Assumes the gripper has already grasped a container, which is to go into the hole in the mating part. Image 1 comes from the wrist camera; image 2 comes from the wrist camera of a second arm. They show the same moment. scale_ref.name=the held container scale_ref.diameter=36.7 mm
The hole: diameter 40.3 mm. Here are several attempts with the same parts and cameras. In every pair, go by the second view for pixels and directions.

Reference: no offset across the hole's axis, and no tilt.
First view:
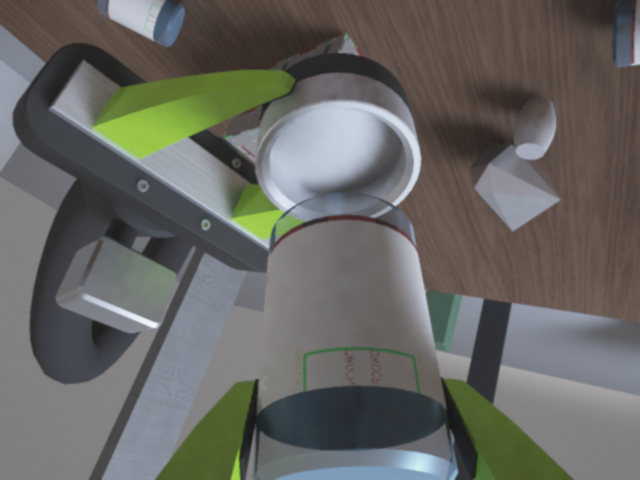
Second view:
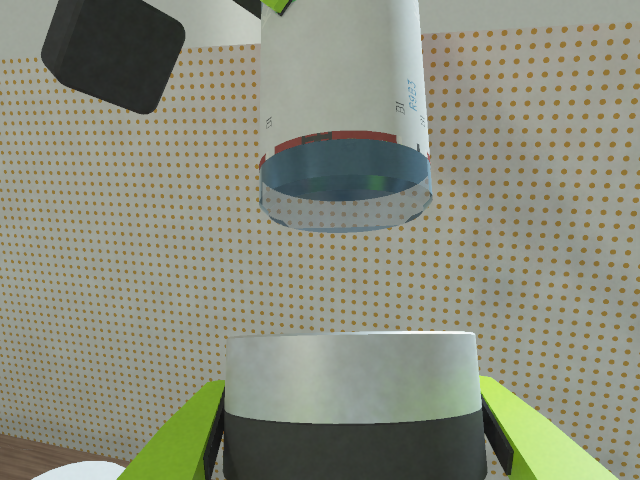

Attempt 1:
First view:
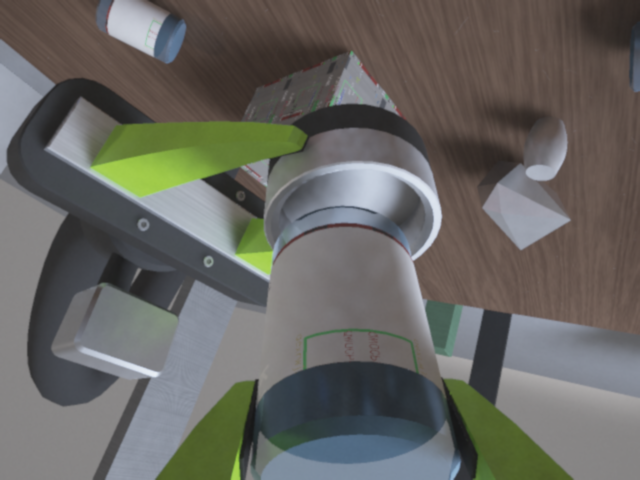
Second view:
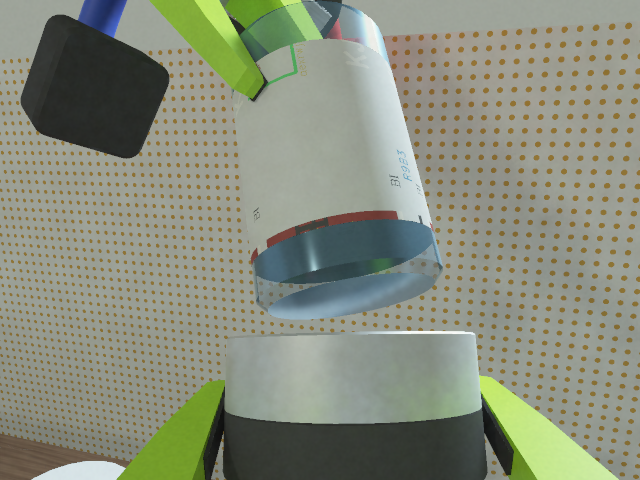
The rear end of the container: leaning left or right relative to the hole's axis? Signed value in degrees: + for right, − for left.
-9
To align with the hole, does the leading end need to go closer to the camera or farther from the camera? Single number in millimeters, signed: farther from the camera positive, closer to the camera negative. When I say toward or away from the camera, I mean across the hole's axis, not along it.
+5
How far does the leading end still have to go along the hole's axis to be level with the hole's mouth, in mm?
7 mm

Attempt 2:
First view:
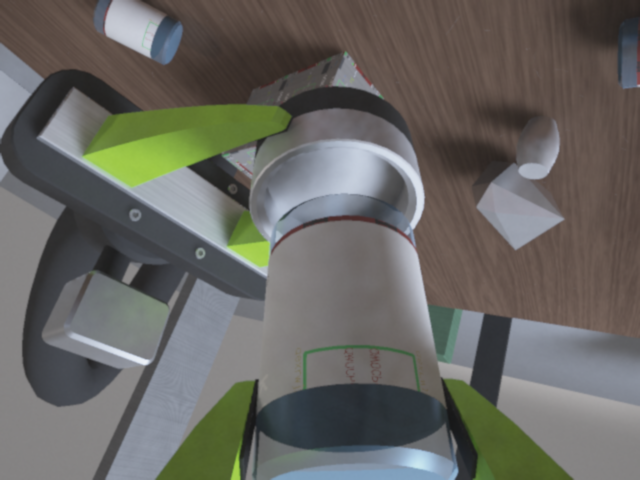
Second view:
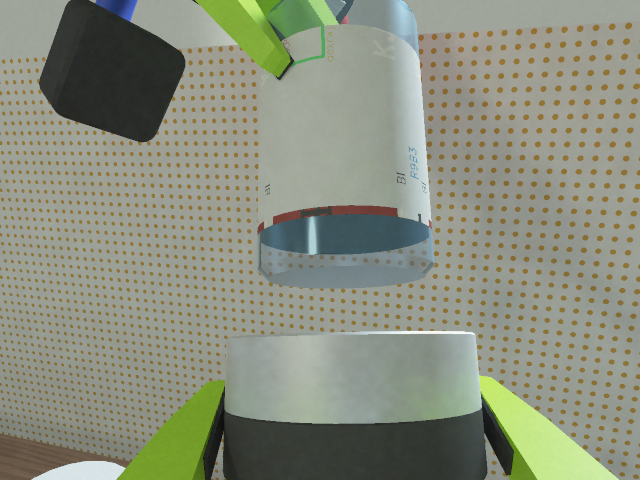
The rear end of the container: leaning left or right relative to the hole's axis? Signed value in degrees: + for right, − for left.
0
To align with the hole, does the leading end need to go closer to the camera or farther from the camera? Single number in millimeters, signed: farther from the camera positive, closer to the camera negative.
-1
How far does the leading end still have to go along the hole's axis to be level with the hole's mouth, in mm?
12 mm

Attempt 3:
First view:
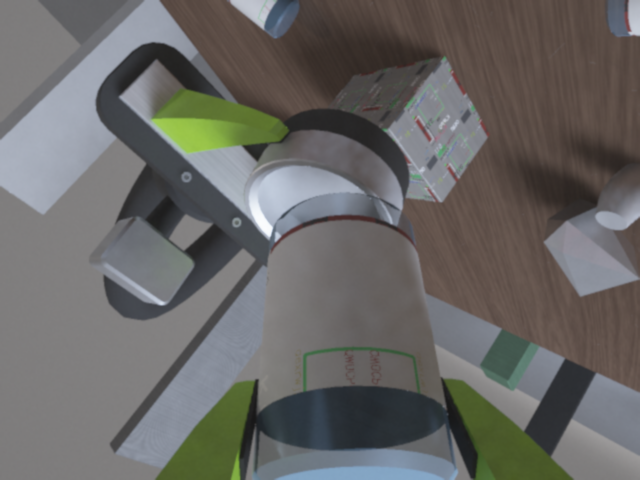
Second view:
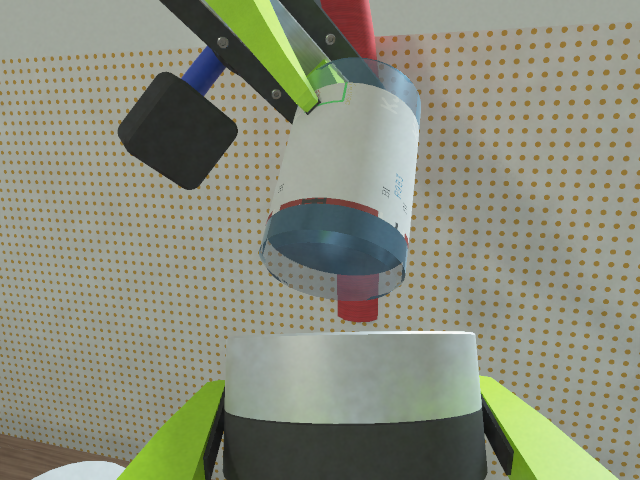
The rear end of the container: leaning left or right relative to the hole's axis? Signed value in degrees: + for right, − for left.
+10
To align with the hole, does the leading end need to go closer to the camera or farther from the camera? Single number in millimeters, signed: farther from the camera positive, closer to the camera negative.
-19
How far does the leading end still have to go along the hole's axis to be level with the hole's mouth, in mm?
15 mm

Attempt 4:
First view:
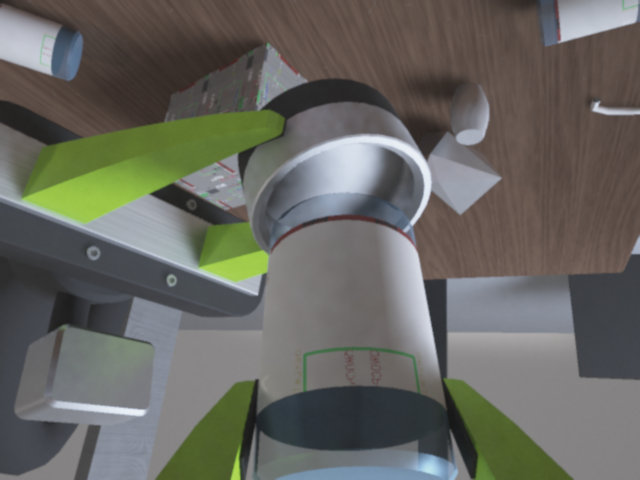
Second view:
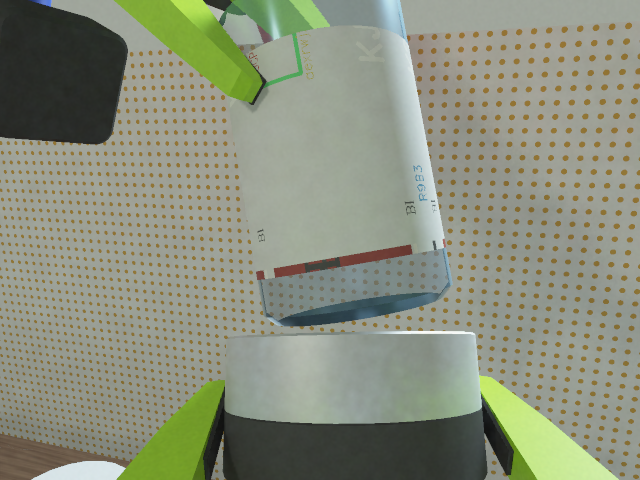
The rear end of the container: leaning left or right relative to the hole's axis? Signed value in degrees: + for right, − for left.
-8
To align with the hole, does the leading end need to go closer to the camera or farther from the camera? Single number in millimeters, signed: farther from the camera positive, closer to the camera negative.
+4
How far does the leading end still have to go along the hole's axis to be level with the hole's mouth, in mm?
5 mm

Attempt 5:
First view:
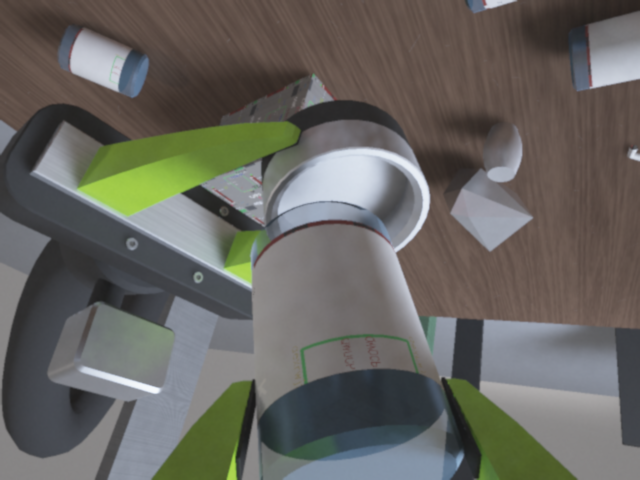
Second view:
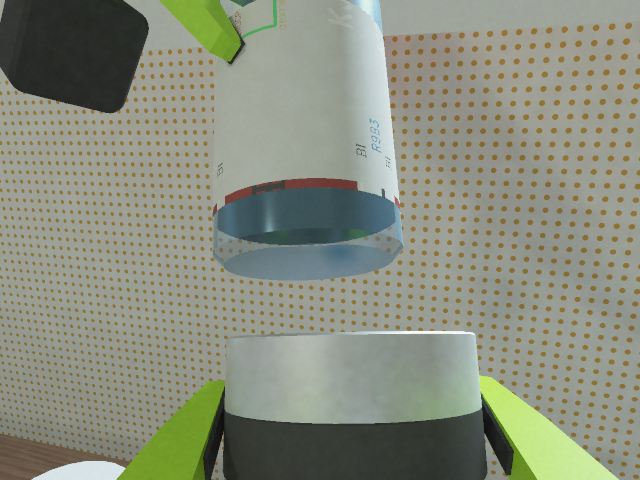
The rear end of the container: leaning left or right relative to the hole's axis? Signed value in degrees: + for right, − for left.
-2
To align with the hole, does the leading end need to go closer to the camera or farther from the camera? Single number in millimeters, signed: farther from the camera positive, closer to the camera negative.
+6
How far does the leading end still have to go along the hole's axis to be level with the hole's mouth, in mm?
13 mm
